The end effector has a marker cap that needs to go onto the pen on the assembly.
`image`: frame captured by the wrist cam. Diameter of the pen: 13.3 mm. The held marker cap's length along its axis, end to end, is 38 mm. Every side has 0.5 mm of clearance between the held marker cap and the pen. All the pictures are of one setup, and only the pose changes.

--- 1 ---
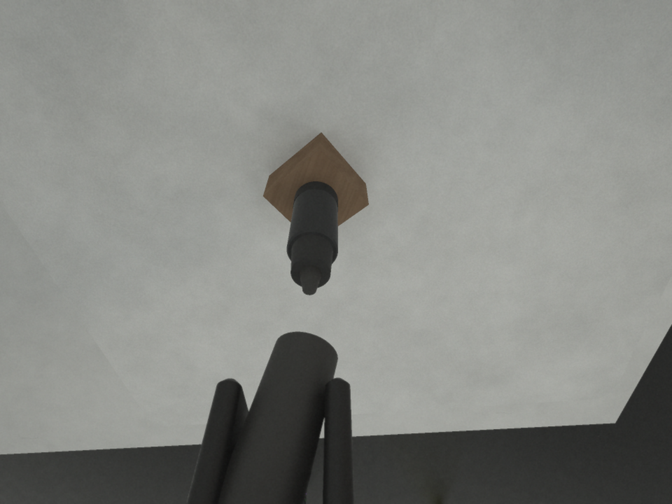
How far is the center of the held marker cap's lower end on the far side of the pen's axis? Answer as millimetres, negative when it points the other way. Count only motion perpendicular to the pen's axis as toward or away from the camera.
+5
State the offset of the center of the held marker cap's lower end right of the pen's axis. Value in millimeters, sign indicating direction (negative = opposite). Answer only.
+1
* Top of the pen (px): x=309, y=290
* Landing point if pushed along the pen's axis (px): x=310, y=302

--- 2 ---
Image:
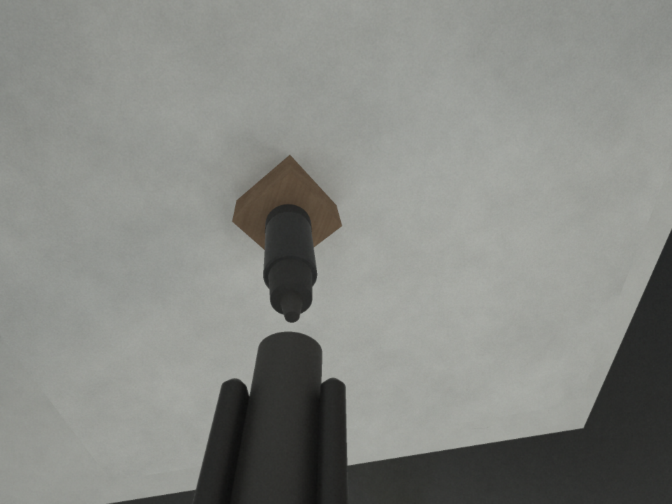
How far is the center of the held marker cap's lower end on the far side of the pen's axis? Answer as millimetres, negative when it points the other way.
+4
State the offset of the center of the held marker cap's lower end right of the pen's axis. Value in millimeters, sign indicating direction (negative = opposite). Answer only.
-1
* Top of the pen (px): x=292, y=317
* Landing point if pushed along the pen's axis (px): x=289, y=327

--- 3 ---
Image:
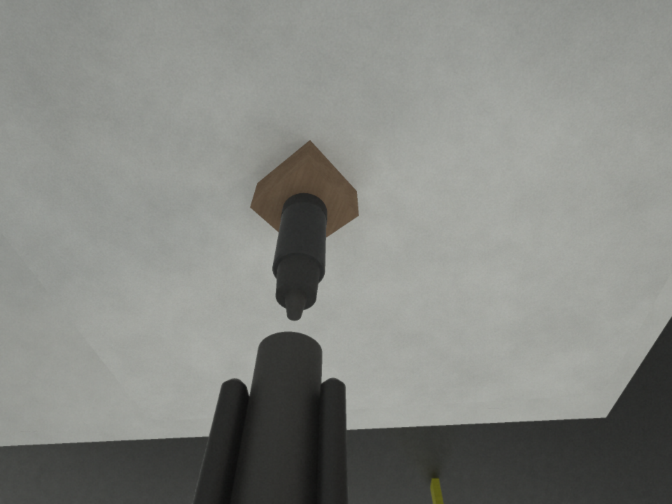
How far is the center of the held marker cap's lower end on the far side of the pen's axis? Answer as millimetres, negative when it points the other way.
0
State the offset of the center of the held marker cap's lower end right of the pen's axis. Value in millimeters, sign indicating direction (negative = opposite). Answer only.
0
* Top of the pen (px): x=294, y=316
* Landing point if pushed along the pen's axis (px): x=294, y=316

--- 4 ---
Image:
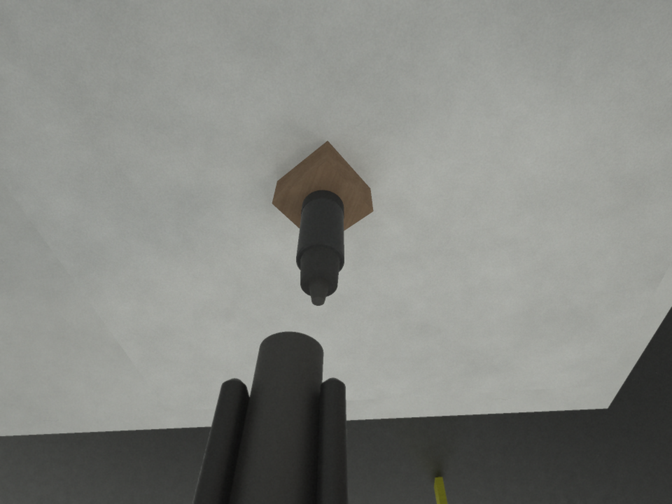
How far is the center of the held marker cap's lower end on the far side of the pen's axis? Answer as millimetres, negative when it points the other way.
-4
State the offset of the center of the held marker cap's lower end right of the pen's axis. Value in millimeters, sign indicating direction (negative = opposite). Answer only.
-6
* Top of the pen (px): x=318, y=301
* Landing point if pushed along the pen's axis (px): x=298, y=290

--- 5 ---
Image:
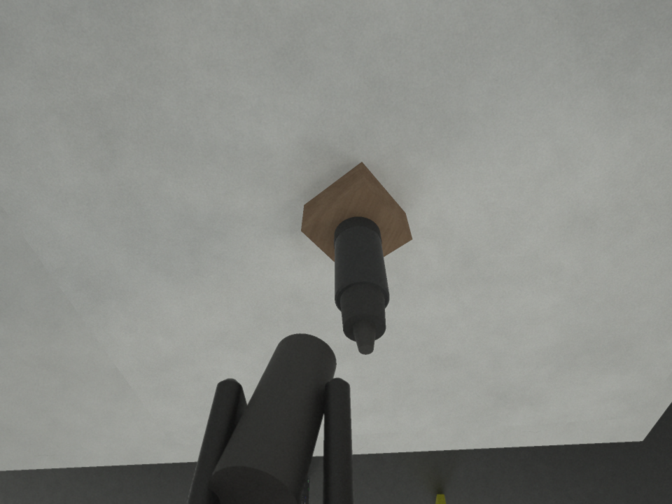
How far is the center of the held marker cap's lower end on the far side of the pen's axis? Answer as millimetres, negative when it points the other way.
+1
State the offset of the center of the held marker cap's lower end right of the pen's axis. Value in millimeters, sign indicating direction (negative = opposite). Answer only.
-16
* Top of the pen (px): x=366, y=349
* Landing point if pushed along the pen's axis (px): x=306, y=351

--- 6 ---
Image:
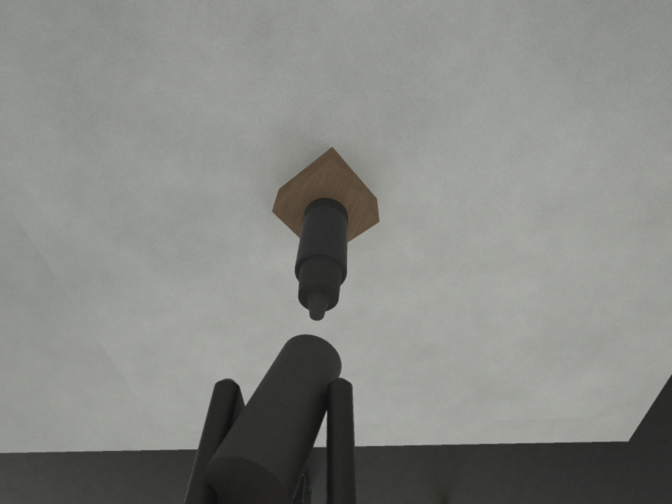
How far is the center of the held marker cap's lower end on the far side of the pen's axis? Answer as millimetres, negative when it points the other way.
+5
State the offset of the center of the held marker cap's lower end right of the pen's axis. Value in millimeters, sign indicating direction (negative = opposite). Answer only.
0
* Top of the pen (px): x=316, y=315
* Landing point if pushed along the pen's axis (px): x=314, y=327

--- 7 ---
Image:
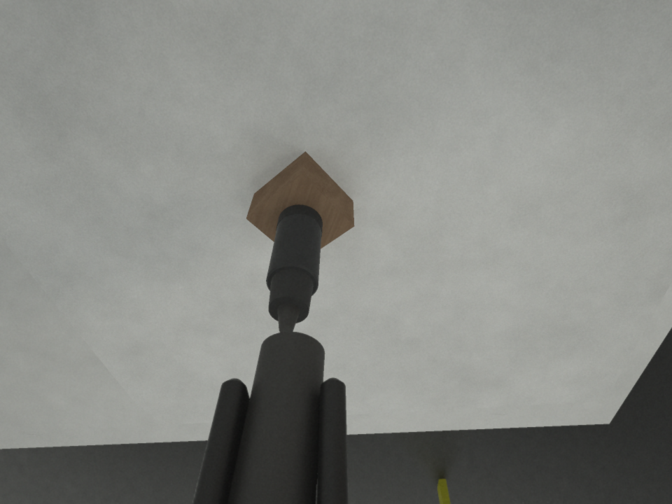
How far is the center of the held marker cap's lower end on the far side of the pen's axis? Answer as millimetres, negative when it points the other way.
-4
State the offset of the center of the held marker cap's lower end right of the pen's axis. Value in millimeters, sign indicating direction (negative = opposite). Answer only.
+3
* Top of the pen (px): x=286, y=330
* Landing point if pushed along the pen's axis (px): x=296, y=320

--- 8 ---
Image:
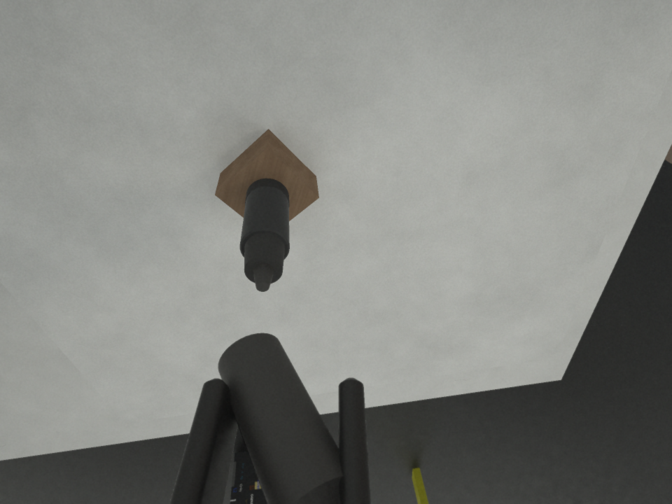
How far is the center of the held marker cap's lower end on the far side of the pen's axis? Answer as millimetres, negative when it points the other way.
+1
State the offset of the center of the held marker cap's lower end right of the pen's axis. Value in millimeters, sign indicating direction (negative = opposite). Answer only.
-2
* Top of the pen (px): x=262, y=287
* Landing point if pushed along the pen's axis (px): x=255, y=288
